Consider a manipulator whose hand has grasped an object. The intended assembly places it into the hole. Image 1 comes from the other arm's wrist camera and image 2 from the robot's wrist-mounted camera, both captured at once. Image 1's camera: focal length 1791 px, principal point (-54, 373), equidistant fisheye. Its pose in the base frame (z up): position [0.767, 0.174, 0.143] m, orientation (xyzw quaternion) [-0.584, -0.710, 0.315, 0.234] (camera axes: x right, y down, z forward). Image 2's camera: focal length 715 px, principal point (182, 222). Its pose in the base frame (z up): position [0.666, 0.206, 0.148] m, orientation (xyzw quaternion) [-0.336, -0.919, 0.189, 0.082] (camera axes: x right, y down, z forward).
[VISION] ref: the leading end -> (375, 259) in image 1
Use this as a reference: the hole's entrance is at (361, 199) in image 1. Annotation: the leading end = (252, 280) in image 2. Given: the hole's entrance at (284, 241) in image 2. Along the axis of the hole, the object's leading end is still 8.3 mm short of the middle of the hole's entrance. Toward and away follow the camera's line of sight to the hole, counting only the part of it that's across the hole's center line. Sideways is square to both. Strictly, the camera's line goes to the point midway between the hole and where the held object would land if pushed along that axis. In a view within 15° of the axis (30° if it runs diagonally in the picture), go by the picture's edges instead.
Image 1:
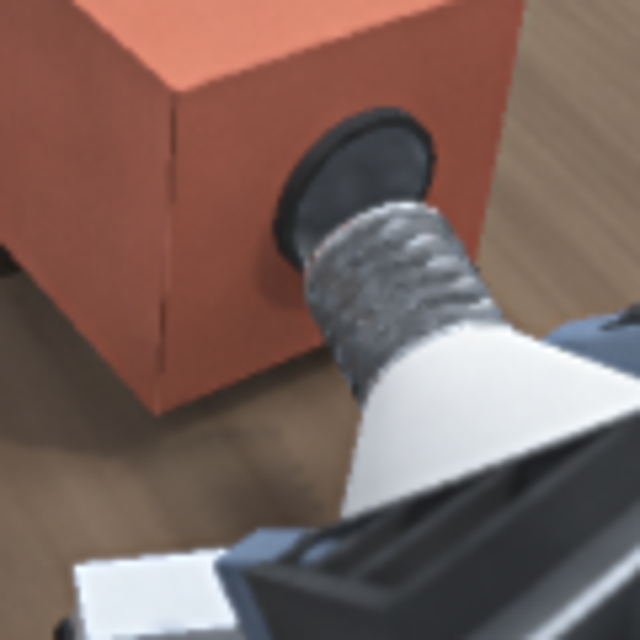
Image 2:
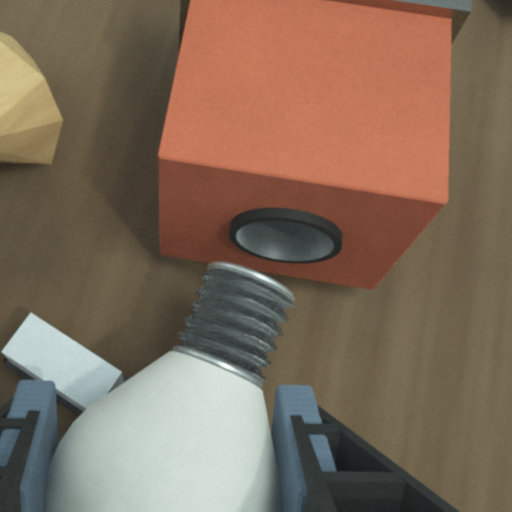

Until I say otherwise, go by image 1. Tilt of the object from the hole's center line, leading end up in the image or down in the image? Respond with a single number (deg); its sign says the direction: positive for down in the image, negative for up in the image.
-15
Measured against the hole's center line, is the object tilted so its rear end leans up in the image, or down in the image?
Down
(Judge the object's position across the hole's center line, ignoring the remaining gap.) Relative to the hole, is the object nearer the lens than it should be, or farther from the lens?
Nearer
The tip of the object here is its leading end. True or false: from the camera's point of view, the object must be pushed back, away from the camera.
True
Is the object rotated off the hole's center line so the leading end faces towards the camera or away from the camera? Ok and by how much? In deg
Away, 3°
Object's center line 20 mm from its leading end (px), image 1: (458, 412)
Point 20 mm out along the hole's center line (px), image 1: (485, 311)
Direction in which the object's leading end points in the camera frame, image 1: [-0.25, -0.75, 0.61]
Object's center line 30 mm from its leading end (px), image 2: (185, 445)
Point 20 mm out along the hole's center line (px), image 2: (271, 350)
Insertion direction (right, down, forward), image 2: [0.17, -0.90, 0.40]
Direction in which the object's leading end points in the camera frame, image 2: [0.39, -0.88, 0.26]
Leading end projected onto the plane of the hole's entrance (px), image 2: (258, 237)
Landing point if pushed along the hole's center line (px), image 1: (325, 214)
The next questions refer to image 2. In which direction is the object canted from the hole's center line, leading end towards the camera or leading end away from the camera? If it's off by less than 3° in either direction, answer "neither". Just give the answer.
Towards
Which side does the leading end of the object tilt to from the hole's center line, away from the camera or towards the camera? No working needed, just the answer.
Towards
